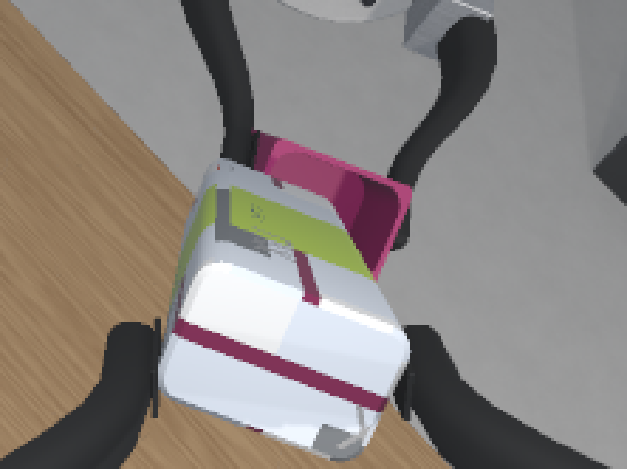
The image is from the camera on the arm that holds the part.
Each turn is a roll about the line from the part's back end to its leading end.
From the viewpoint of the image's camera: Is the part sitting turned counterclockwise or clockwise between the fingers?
clockwise

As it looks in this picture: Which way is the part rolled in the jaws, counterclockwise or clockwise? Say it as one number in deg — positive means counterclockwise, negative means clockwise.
-21
